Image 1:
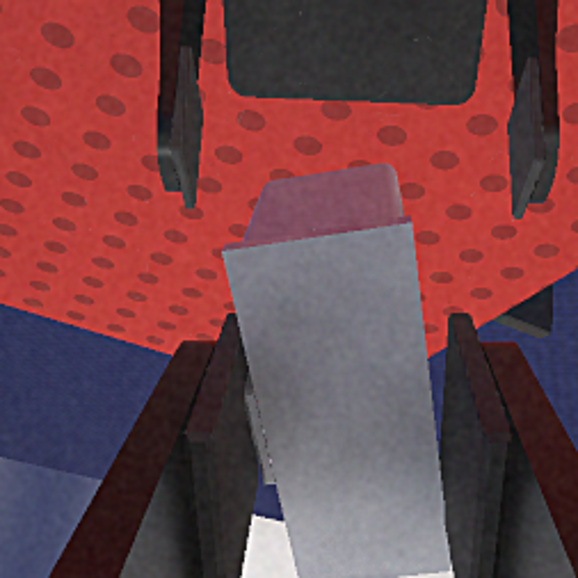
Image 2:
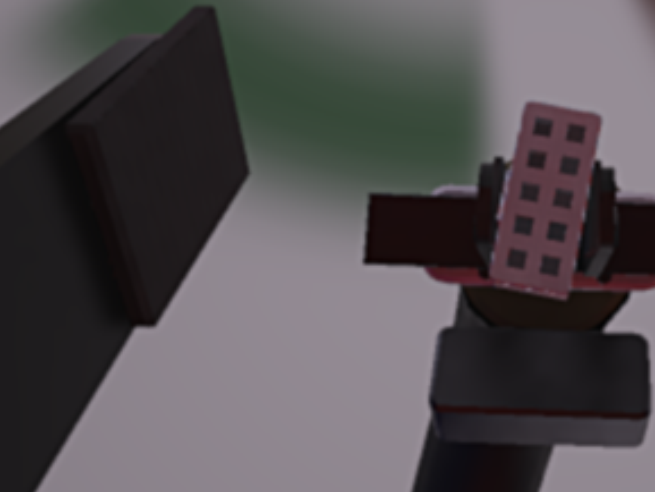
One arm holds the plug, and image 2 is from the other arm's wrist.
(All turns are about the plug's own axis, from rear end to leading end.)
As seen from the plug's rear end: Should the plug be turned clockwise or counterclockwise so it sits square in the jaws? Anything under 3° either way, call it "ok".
Clockwise

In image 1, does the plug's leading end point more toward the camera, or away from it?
Away
